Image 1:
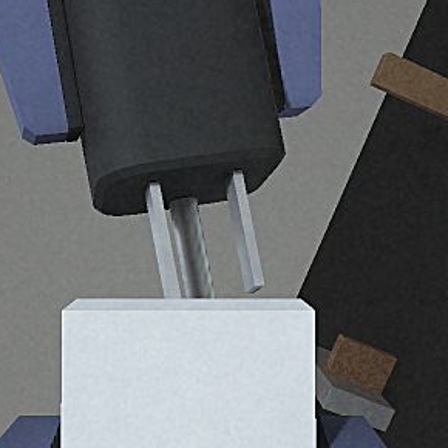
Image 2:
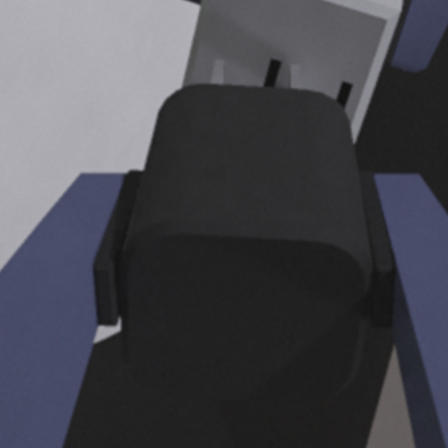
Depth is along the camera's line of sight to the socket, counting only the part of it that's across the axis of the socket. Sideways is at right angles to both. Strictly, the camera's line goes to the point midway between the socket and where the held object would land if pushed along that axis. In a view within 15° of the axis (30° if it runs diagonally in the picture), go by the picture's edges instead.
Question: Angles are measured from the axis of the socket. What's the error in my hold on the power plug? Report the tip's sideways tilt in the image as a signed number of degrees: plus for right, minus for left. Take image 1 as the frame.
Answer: 11°
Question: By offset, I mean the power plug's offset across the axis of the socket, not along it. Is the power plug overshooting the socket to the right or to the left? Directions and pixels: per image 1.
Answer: right
